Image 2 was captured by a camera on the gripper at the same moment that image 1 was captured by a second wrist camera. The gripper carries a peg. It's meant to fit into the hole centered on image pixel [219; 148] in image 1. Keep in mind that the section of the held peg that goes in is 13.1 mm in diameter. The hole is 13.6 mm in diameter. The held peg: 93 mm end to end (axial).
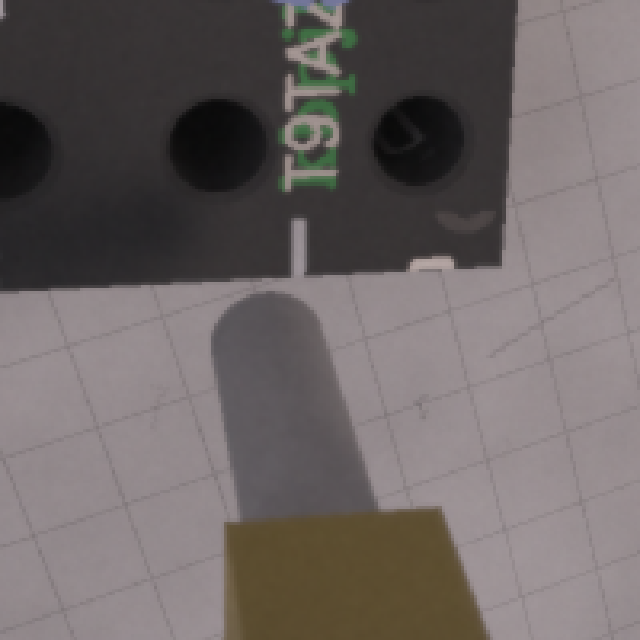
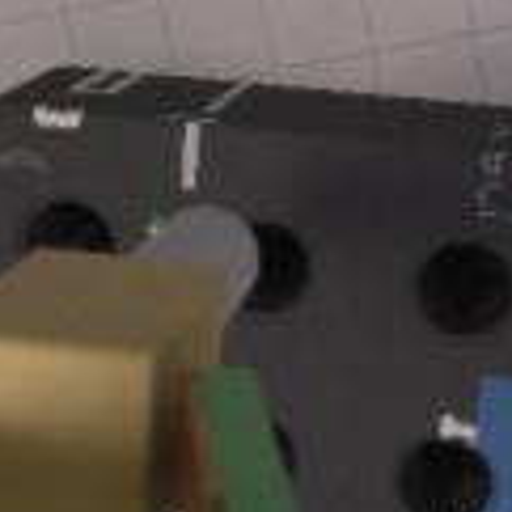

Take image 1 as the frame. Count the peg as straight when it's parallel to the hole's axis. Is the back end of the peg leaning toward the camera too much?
No

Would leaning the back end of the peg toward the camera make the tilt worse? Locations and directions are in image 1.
No

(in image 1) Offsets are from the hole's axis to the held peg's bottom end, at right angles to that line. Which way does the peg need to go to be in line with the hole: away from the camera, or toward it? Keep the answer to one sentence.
It needs to go toward the camera.

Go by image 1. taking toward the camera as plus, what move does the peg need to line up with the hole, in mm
+10.3 mm

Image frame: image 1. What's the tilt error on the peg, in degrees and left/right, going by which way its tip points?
3.9° right

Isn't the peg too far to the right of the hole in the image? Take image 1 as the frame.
No
